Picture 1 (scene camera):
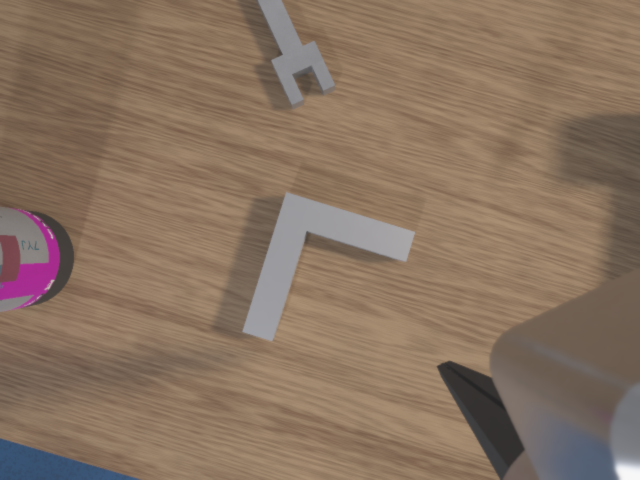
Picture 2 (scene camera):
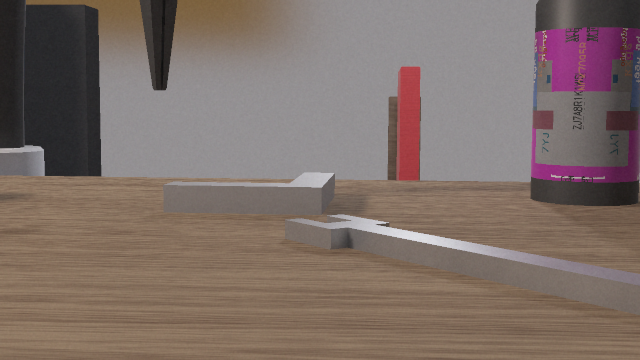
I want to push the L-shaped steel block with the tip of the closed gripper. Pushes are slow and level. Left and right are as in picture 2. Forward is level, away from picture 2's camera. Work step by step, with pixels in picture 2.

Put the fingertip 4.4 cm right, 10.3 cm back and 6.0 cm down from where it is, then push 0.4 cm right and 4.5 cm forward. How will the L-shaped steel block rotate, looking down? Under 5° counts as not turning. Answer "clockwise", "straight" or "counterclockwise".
Center of mass: [278, 194]
Path: [205, 199] to [223, 190]
Looking along the push, its line passes 3.0 cm left of the center of mass.
Pushing on the left turns it clockwise.
Answer: clockwise
